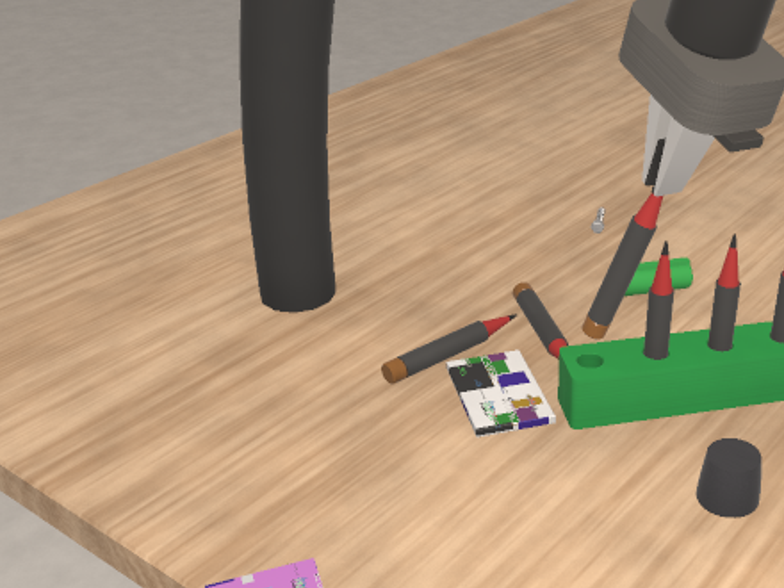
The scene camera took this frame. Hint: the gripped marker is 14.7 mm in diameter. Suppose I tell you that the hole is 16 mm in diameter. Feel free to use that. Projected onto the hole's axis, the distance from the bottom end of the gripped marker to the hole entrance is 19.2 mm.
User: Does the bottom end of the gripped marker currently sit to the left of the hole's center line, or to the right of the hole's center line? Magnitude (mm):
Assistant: Right, 0.8 mm
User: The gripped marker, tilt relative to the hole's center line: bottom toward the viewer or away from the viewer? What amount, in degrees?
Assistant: Away, 1°
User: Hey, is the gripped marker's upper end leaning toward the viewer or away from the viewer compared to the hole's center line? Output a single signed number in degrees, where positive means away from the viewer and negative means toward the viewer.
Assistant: -1
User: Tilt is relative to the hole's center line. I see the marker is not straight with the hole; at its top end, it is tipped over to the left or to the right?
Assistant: It is tipped to the right.
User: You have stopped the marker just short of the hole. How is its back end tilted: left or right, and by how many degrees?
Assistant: Right, 19°
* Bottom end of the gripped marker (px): (592, 332)
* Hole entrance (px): (589, 360)
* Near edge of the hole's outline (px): (589, 367)
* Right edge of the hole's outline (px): (603, 360)
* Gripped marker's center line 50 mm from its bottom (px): (625, 262)
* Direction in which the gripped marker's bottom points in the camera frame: [-0.34, 0.75, 0.56]
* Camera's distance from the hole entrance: 62.1 cm
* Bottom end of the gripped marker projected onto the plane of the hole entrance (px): (591, 359)
